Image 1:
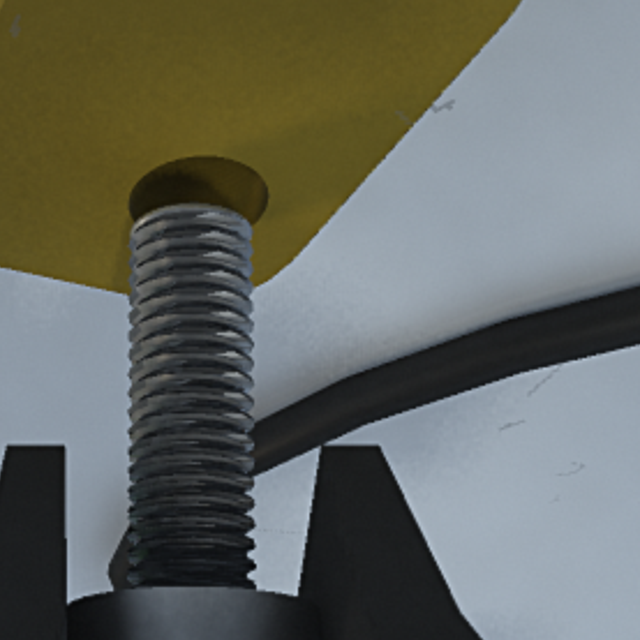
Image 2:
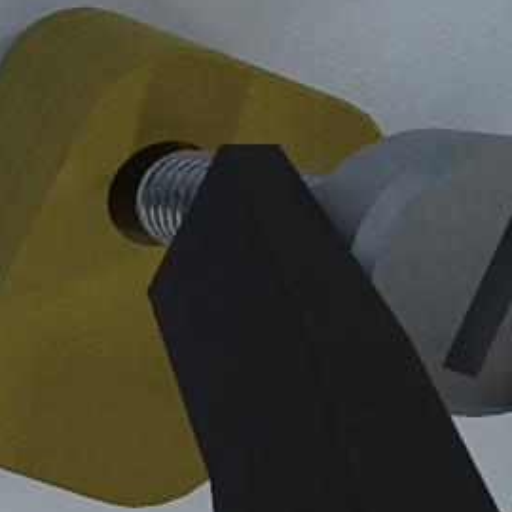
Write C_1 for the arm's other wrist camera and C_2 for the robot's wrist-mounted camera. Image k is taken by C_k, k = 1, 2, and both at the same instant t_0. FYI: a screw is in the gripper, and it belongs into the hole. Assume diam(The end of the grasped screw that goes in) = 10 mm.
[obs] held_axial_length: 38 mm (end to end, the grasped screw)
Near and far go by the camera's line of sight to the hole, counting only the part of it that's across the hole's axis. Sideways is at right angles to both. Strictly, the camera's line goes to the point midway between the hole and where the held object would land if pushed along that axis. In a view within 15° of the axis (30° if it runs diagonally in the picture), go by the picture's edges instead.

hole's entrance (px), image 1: (198, 202)
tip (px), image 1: (190, 228)
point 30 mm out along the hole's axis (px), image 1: (216, 540)
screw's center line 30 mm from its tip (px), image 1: (191, 595)
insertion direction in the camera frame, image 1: [0.00, -0.91, 0.42]
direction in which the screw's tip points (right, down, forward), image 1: [0.02, -0.97, 0.24]
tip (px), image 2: (183, 198)
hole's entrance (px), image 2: (164, 194)
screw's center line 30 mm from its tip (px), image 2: (409, 257)
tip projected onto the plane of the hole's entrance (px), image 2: (171, 190)
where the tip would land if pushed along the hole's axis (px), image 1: (189, 205)
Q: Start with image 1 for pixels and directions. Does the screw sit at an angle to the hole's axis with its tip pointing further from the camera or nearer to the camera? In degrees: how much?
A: nearer, 11 deg
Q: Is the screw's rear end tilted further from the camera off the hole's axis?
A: yes
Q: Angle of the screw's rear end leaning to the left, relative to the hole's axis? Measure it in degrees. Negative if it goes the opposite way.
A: 3
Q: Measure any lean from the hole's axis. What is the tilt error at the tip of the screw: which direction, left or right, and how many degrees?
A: Right, 3°
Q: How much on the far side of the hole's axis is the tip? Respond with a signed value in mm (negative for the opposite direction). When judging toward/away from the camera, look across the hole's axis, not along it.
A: 0.3
